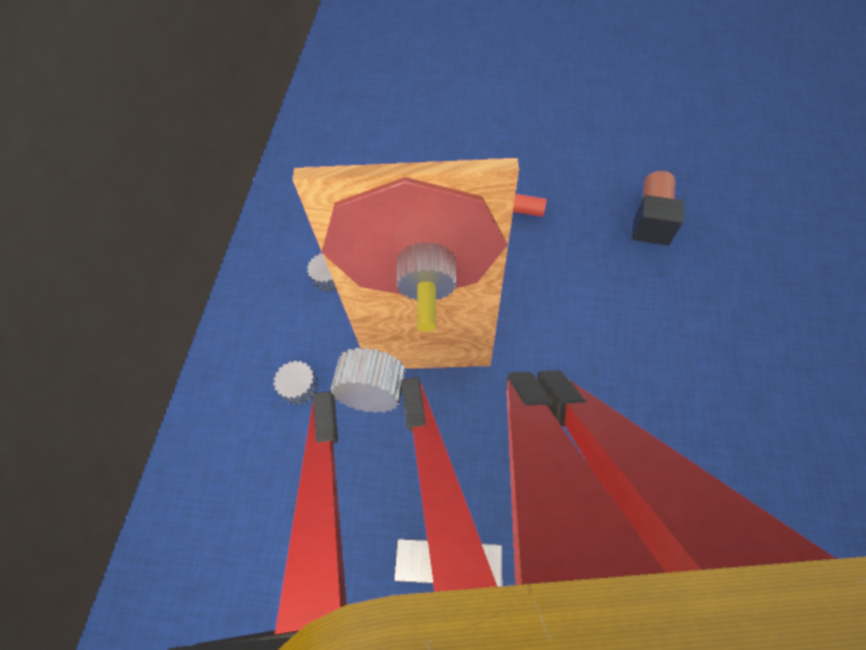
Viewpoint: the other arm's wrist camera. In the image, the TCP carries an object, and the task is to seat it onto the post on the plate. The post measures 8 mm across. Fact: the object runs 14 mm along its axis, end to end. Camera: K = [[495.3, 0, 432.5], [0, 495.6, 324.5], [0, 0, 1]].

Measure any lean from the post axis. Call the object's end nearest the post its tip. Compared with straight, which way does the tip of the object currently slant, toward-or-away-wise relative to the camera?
Away from the camera

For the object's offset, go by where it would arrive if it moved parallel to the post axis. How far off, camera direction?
3 mm too close to the camera.

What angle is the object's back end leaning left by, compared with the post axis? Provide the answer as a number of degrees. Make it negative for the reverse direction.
9

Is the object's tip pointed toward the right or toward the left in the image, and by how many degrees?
Toward the right, 9°
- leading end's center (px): (372, 365)
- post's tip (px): (426, 327)
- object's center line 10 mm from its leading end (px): (367, 387)
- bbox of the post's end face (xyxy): [417, 322, 436, 331]
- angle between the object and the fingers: 19 deg
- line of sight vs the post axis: 62 deg
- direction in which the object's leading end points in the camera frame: [0.13, -0.83, 0.55]
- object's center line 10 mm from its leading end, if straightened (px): (371, 389)
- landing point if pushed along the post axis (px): (374, 323)
